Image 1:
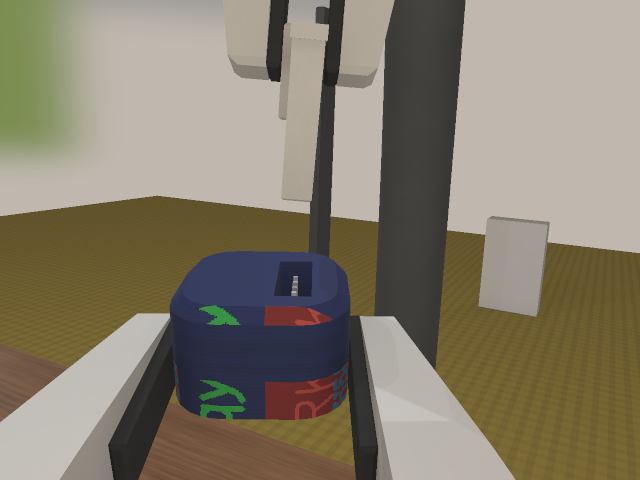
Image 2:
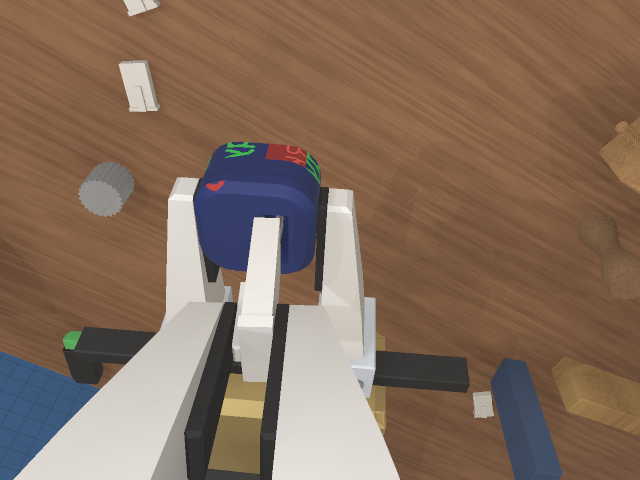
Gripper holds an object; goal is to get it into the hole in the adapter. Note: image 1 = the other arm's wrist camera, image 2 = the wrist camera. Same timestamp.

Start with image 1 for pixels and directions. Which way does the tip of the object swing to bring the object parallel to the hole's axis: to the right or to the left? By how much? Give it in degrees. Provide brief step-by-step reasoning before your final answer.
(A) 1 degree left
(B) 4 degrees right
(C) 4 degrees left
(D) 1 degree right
Tip at [297, 190]
20 mm back along its center line: [308, 58]
If it were straight, that would be at [298, 57]
The difference has a component of 9.9 px to the right
At about 6.83 px/mm, that's 9.9 / 6.83 = 1.4 mm
Its tail end leans asin(1.4 / 20) = 4° that way, so its tip points to the left
So: B
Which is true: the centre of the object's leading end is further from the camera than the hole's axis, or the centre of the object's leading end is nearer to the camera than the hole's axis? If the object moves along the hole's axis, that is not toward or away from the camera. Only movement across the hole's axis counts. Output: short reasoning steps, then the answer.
Image 1: tip at [297, 190], hole at [294, 277]
Image 2: tip at [268, 243], hole at [276, 240]
Let g be the gap along the axis, d the offset away from image 1's camera, and s the offset to the right in image 1
s ≈ 0.4 mm
In image 1 it looks 13.7 mm out along the axis: 0.93 g + 0.37 d = 13.7
In image 2 it looks 0.8 mm out along the axis: 0.69 g - 0.71 d - 0.14 s = 0.8
Solving: g = 11.0 mm, d = 9.5 mm
So: further
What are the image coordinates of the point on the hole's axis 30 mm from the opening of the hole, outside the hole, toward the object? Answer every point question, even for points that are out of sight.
[295, 64]
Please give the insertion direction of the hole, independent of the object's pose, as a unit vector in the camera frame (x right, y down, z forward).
[-0.02, 0.95, 0.31]
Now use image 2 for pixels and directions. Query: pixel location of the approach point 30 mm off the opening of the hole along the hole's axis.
[253, 359]
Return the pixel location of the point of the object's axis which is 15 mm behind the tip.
[261, 307]
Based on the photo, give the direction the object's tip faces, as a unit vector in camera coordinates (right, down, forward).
[0.00, -0.69, 0.72]
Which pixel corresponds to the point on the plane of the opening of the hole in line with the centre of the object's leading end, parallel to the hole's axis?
[275, 205]
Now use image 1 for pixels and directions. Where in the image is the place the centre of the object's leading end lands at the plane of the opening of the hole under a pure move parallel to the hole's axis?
[297, 256]
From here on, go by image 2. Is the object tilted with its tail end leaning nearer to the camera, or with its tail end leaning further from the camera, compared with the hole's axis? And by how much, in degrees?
1 degree further
